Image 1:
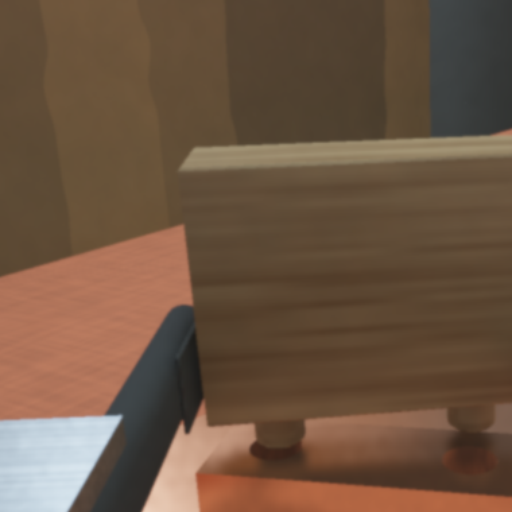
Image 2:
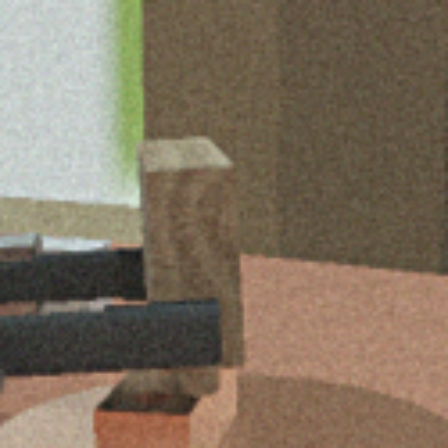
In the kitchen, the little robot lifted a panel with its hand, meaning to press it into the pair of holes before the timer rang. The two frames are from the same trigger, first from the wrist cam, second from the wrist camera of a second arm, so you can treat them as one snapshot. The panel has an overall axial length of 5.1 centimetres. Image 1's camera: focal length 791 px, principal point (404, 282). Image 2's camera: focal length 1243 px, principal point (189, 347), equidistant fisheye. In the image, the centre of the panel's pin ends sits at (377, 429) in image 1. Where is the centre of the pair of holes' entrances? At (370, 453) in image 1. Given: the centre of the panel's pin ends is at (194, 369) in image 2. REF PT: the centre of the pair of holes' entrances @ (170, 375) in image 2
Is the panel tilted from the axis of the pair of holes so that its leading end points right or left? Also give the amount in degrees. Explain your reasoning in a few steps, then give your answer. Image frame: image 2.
Leading end at (194, 369)
50 mm back along its center line: (180, 154)
If it were straight, that would be at (191, 154)
The difference has a component of 10.6 px left
At about 4.49 px/mm, that's 10.6 / 4.49 = 2.4 mm
Its rear end leans asin(2.4 / 50) = 3° that way, so its leading end points right
So: Right, 3°
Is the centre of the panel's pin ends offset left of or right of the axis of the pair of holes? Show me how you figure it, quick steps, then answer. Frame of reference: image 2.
Leading end at (194, 369), pair of holes at (170, 375)
Gap along the axis ≈ 1.7 mm
Pushed straight in, it lands at (194, 376)
Its miss has a component of 24.0 px right
Scale that way ≈ 4.3 px/mm
Offset = 24.0 / 4.3 = 5.6 mm
So: Right
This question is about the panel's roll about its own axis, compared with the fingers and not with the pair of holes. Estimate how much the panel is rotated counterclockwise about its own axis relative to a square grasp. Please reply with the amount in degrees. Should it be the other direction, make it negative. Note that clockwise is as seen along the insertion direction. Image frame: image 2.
4
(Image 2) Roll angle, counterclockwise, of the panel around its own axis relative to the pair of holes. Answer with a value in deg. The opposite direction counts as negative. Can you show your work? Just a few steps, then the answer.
Across its leading end, its midline runs from (176, 371) to (212, 368)
Matched to the pair of holes, that would run from (176, 369) to (212, 369)
So it's rolled about 17° counterclockwise
So: 17
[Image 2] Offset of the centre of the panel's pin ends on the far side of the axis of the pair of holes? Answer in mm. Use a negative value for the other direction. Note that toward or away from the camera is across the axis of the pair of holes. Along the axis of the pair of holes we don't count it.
-1.3
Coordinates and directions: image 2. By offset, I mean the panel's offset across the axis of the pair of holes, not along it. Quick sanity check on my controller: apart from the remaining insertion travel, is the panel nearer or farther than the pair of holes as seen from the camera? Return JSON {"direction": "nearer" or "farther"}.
{"direction": "nearer"}
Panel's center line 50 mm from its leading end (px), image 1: (367, 154)
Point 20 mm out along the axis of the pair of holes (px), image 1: (367, 346)
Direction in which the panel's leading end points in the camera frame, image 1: [0.02, 0.94, 0.34]
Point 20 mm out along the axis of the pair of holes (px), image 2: (168, 291)
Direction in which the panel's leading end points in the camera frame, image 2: [0.06, 0.96, 0.27]
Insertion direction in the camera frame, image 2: [0.02, 0.96, 0.27]
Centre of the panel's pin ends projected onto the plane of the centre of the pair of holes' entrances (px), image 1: (377, 437)
